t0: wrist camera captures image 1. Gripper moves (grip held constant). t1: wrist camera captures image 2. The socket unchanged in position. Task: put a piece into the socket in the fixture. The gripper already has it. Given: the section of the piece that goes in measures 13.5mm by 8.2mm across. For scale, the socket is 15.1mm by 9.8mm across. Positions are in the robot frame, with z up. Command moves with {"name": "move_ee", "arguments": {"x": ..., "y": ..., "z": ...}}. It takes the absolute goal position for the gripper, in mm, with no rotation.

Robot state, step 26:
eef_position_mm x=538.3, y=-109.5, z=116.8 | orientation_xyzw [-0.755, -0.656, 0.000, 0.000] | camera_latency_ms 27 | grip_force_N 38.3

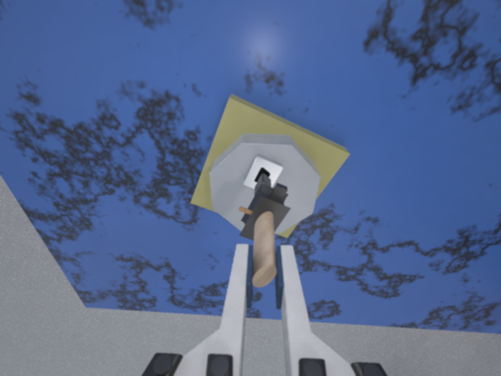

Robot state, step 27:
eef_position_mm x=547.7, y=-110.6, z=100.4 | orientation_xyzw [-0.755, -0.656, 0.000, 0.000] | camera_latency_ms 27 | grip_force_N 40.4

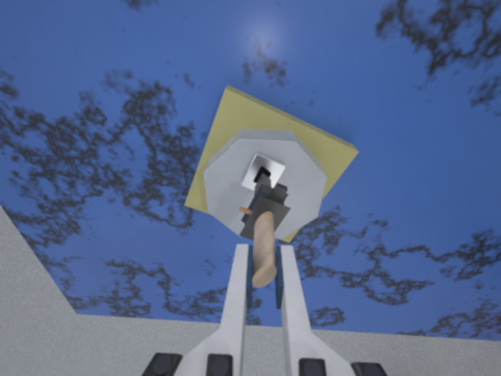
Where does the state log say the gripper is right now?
x=547.7, y=-110.6, z=100.4
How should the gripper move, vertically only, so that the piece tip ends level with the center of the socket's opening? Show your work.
Now at x=547.7, y=-110.6, z=100.4
Move by x=0.0, y=0.0, z=-7.8
x: 547.7 + 0.0 = 547.7
y: -110.6 + 0.0 = -110.6
z: 100.4 - 7.8 = 92.6
Answer: {"name": "move_ee", "arguments": {"x": 547.7, "y": -110.6, "z": 92.6}}
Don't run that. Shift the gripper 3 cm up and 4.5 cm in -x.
{"name": "move_ee", "arguments": {"x": 502.7, "y": -110.6, "z": 130.4}}
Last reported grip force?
40.4 N
